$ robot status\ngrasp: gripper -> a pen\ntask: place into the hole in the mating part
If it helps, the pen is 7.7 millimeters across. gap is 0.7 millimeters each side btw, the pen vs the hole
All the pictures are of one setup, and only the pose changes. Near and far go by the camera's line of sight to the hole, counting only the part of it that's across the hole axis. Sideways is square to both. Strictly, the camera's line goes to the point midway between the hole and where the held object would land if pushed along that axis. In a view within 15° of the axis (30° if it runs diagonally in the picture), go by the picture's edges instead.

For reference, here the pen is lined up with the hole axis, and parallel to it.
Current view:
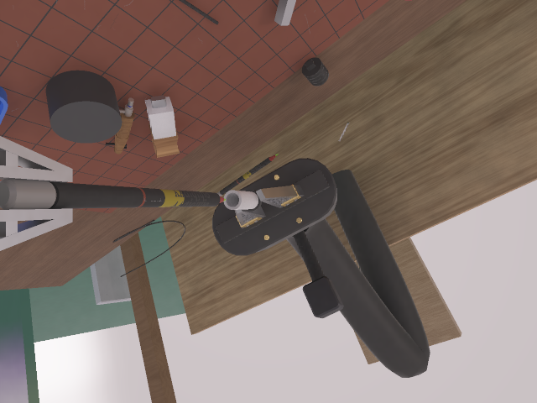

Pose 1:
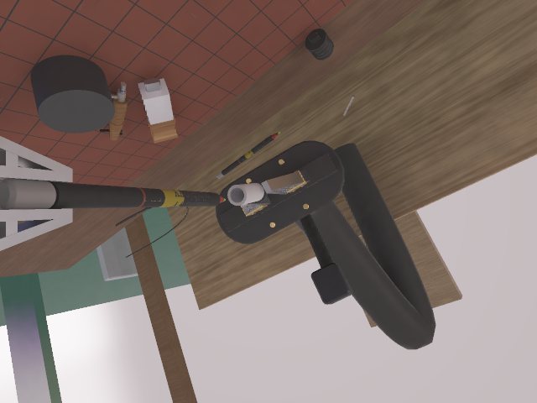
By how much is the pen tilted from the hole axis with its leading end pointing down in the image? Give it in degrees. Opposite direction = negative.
5.4
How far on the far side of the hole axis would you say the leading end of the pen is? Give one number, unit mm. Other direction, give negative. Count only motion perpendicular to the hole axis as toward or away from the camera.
8
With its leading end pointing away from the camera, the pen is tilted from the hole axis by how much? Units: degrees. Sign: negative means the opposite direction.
1.1
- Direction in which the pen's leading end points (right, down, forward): [0.32, 0.01, 0.95]

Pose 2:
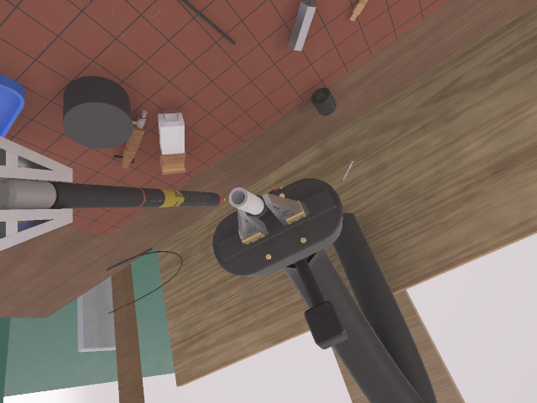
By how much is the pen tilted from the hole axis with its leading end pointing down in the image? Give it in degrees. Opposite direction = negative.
-9.4
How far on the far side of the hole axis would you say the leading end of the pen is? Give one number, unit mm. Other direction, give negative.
4
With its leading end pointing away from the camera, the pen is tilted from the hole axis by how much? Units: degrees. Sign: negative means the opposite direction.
4.0
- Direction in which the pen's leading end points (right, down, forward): [0.32, 0.01, 0.95]
